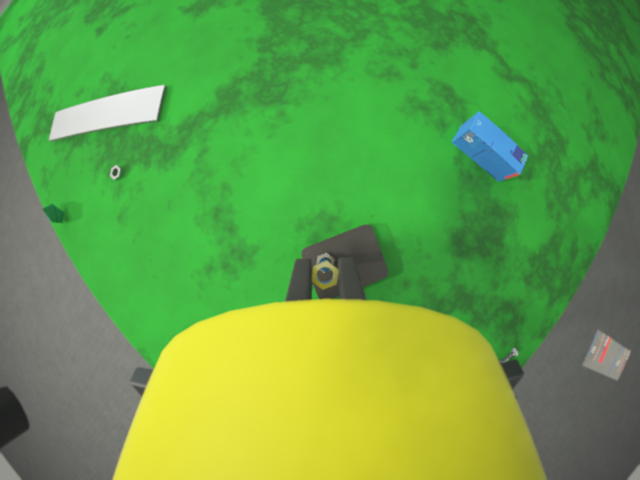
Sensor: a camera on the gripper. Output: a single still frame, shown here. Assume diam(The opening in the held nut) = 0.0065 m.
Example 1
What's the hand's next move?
It's lined up and straight, so slide it straight on.
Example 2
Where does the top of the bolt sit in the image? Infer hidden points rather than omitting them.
[325, 266]
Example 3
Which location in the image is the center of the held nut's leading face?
[325, 273]
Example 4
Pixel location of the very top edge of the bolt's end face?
[325, 260]
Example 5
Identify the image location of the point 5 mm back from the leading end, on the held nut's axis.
[325, 275]
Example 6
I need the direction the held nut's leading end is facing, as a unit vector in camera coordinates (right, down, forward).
[0.02, -0.01, 1.00]
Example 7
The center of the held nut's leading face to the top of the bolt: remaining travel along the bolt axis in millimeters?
Can't tell exactly from nearly end-on: probably 27 to 42 mm. A look from the side would help.
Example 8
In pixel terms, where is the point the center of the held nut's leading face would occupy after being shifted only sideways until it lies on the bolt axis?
[325, 273]
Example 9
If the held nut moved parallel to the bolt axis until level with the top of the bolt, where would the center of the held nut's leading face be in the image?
[324, 266]
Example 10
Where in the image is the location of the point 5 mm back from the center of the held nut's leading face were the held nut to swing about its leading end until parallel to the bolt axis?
[325, 275]
